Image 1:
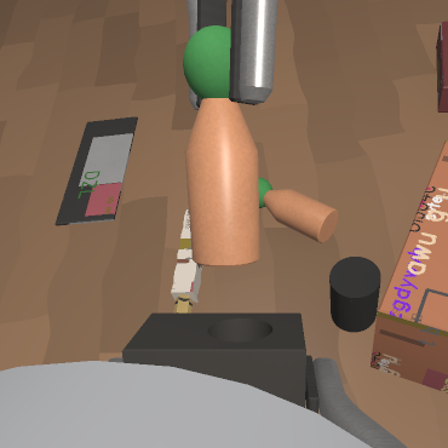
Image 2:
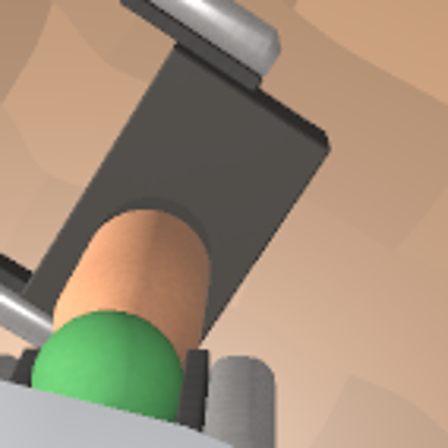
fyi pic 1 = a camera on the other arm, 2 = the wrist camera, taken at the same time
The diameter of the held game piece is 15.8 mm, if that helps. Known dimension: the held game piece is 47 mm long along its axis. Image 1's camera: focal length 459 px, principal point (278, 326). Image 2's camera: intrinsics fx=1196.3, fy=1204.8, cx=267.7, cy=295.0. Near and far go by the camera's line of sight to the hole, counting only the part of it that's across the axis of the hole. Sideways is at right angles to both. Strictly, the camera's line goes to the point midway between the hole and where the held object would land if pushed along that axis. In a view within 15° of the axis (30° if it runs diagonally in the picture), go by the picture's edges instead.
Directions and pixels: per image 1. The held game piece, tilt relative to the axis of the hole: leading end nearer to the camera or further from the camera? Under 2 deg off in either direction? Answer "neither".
neither
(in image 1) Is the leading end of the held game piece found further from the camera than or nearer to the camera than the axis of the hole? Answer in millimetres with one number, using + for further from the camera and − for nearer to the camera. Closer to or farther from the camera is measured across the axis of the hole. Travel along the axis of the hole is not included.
0
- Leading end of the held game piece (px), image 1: (226, 259)
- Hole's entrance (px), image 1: (240, 329)
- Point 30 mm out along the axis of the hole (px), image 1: (236, 206)
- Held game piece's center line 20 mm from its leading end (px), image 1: (222, 170)
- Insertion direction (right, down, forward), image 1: [0.00, 0.93, 0.36]
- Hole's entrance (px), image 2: (153, 254)
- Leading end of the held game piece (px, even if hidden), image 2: (147, 270)
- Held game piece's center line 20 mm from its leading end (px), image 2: (130, 319)
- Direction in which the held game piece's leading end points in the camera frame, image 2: [0.00, -0.29, 0.96]
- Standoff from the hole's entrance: 18 mm
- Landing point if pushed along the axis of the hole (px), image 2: (160, 236)
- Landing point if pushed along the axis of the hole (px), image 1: (229, 330)
